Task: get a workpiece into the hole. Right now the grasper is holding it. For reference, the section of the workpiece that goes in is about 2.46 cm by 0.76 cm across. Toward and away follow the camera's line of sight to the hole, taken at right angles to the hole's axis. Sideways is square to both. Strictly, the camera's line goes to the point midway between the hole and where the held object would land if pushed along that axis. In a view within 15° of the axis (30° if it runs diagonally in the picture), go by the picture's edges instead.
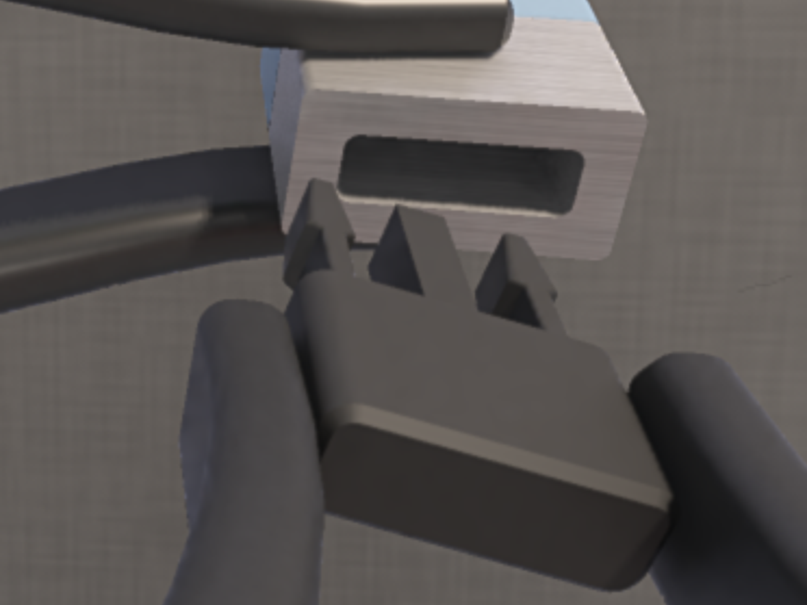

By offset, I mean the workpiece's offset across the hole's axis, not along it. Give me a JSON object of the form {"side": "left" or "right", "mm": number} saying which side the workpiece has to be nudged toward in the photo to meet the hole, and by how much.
{"side": "right", "mm": 7}

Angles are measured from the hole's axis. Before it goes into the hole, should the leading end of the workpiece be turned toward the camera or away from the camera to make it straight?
toward

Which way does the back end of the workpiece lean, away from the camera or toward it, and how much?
Toward the camera, 5 degrees.

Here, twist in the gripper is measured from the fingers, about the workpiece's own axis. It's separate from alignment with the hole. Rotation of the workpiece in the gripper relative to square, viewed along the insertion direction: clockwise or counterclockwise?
Clockwise

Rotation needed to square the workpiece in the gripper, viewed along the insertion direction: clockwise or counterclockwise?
Counterclockwise

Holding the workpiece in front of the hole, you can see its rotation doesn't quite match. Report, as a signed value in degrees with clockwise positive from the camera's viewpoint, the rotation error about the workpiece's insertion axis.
+13 degrees

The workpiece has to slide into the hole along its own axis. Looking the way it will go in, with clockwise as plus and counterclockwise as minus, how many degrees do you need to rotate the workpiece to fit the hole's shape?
-13°

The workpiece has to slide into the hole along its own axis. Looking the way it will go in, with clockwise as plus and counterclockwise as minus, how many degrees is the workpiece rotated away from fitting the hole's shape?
+13°

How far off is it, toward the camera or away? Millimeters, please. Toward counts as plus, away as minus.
+9 mm

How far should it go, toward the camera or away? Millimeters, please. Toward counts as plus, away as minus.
-9 mm

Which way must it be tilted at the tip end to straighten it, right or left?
right
